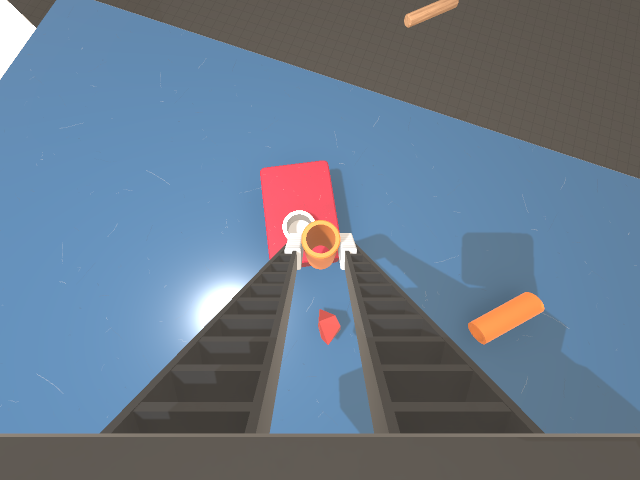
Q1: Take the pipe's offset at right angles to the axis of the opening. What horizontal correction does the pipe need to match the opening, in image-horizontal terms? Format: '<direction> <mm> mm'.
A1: left 16.3 mm

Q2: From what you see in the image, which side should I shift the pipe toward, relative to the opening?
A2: The left

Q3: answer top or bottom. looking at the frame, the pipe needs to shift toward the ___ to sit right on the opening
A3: top
